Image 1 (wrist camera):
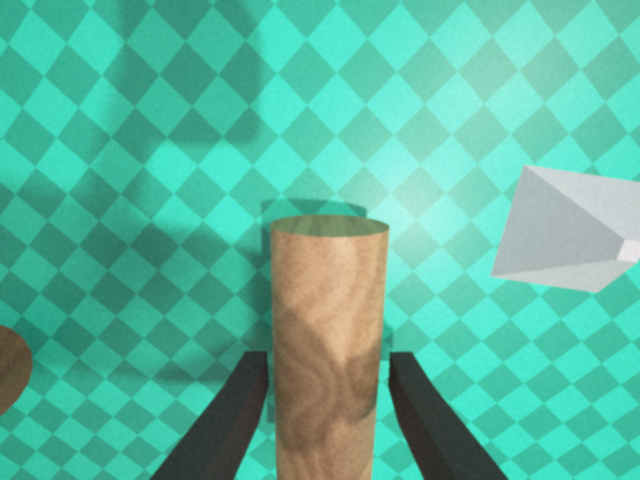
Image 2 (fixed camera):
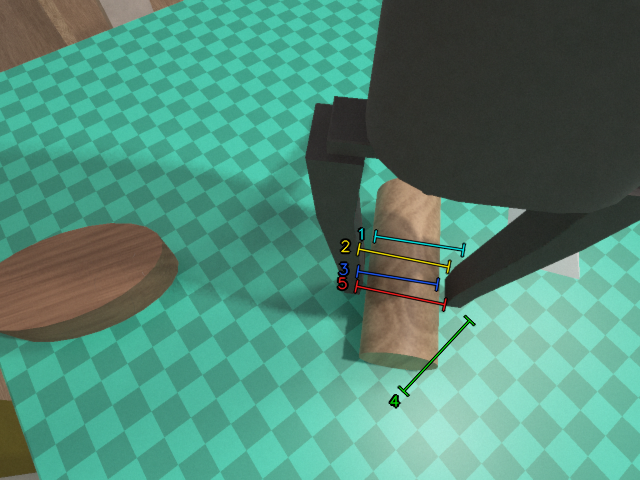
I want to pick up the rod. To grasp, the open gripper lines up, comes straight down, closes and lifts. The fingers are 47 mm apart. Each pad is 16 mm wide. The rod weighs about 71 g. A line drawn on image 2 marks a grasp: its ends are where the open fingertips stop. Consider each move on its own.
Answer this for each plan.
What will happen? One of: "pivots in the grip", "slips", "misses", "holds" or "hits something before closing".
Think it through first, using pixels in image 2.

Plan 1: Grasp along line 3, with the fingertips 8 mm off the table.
Open fingertips: (357, 271) and (437, 284)
Way in: clear.
The fingers overlap it by 31 mm from their tips.
Width at the pads: 38 mm
Once gripped, the pads press on it head-on.
Weight: about 71 g
Center of mass: (403, 270), 0 mm horizontally from the middle of where it's gripped
The pads can hold that.
Answer: holds

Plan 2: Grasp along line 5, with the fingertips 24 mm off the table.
Open fingertips: (356, 286) and (444, 304)
Way in: clear.
The fingers overlap it by 15 mm from their tips.
Width at the pads: 37 mm
Once gripped, the pads press on it about 15° from head-on.
Weight: about 71 g
Center of mass: (403, 270), 17 mm horizontally from the middle of where it's gripped
The pads can hold that.
Answer: holds
